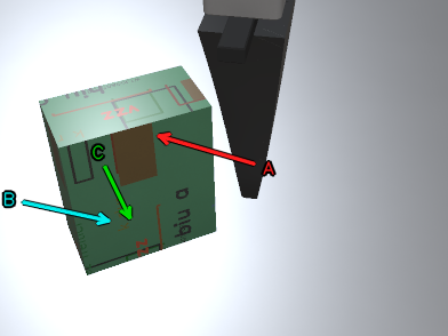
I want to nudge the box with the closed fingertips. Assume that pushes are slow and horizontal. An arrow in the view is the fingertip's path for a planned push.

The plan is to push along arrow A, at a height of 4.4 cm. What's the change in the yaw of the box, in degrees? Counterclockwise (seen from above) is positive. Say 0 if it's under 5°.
26
